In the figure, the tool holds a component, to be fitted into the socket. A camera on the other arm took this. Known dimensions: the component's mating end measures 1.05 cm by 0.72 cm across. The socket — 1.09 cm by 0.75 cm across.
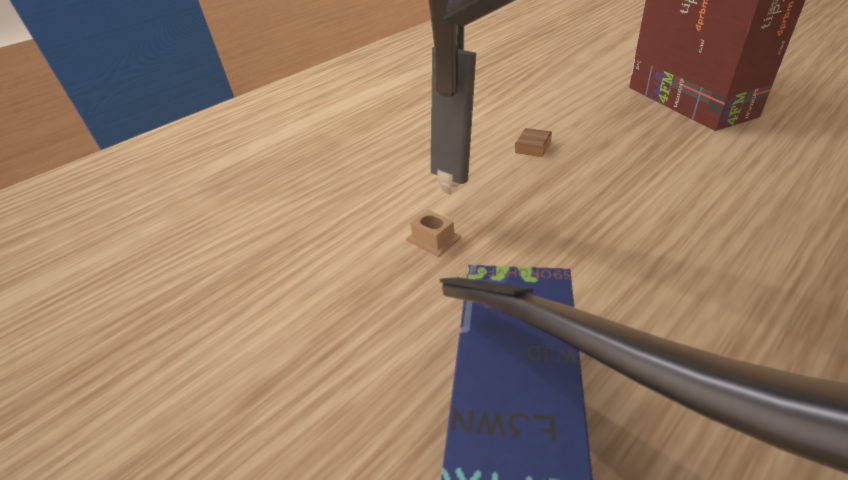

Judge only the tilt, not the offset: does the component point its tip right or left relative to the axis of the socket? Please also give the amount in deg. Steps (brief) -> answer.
Tip at (448, 191)
30 mm back along its center line: (450, 123)
If it were straight, that would be at (443, 127)
The difference has a component of 8.2 px right
At about 2.57 px/mm, that's 8.2 / 2.57 = 3.2 mm
Its tail end leans asin(3.2 / 30) = 6° that way, so its tip points left
Answer: left, 6°

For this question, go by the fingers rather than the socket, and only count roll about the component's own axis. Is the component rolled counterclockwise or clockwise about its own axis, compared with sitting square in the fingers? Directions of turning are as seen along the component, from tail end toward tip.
clockwise

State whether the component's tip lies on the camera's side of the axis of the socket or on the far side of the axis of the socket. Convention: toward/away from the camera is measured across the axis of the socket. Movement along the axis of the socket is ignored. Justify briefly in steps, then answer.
Tip at (448, 191), socket at (431, 222)
Gap along the axis ≈ 8.5 mm
Pushed straight in, it lands at (449, 207)
Its miss has a component of 12.6 px away from the camera
Scale that way ≈ 1.4 px/mm
Offset = 12.6 / 1.4 = 9.0 mm
Answer: far side

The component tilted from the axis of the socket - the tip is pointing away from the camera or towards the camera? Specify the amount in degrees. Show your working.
If it were straight, the component would be seen about 55° from end-on
It's seen about 62° from end-on
Its tail end leans 62 - 55 = 7° away from the camera, so its tip points towards the camera
Answer: towards, 7°

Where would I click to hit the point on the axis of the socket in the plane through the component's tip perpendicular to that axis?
(430, 206)

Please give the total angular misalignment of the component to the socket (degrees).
9°
